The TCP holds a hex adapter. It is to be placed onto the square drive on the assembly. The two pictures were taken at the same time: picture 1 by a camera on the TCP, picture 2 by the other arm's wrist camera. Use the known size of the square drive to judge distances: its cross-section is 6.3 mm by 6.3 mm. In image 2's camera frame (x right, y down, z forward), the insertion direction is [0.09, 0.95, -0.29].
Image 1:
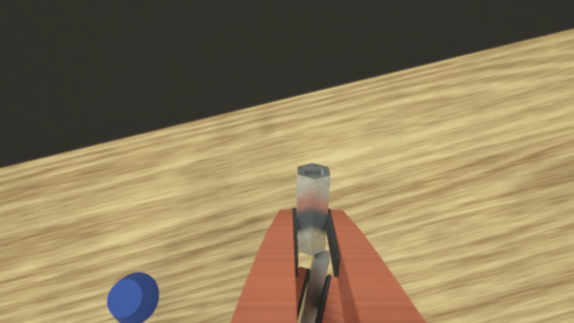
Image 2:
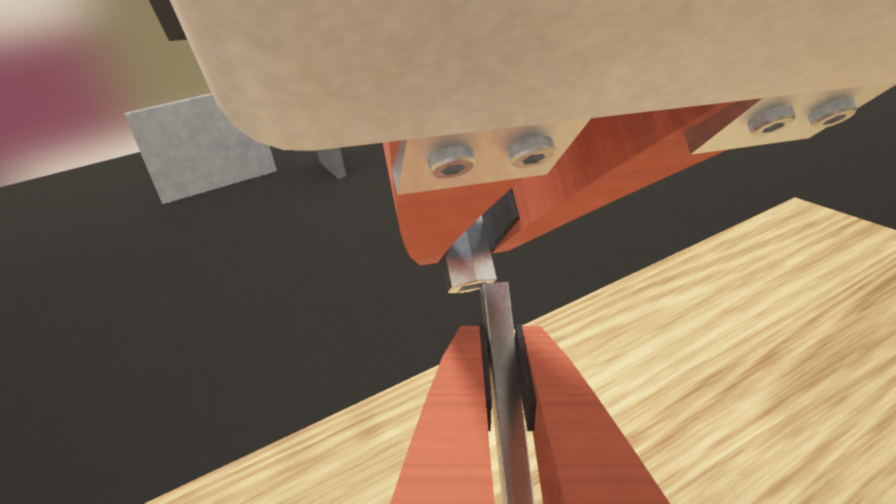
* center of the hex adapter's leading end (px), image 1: (309, 245)
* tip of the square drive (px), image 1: (321, 254)
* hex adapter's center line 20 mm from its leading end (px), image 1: (311, 202)
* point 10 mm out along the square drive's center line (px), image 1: (326, 234)
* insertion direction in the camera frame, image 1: [-0.15, 0.91, 0.40]
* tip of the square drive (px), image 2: (493, 285)
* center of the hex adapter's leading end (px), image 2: (472, 286)
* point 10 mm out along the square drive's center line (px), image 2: (489, 247)
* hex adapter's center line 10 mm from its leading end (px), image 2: (463, 250)
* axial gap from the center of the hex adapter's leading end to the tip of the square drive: 0.9 mm
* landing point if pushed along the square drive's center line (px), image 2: (472, 290)
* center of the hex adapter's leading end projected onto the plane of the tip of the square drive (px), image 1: (309, 247)

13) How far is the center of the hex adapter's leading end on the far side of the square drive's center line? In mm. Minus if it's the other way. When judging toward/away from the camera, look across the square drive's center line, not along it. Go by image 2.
2.8

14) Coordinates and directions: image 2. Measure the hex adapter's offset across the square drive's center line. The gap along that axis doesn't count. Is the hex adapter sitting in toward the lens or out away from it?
out

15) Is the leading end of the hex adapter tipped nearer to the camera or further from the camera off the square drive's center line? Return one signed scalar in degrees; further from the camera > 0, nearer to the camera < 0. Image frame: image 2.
3

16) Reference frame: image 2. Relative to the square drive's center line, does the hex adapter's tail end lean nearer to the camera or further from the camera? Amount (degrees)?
3° nearer

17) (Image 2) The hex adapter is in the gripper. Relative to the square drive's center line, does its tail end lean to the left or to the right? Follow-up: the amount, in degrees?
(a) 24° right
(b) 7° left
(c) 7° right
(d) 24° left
b

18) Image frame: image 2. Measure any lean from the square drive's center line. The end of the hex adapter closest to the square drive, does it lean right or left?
It leans right.

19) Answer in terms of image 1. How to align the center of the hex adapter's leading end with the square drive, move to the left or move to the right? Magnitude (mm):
5.4 mm right
